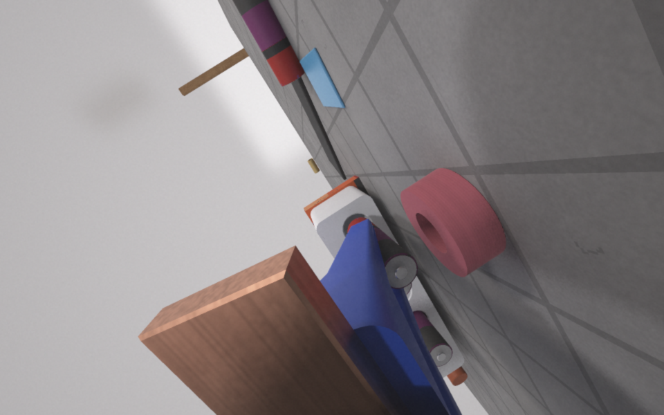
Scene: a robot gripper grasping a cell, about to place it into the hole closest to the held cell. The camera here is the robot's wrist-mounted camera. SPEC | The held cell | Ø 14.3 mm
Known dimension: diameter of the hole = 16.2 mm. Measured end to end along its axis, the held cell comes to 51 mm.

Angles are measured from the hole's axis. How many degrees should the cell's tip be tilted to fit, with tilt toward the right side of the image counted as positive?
2°
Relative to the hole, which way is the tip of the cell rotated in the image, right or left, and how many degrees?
Left, 2 degrees
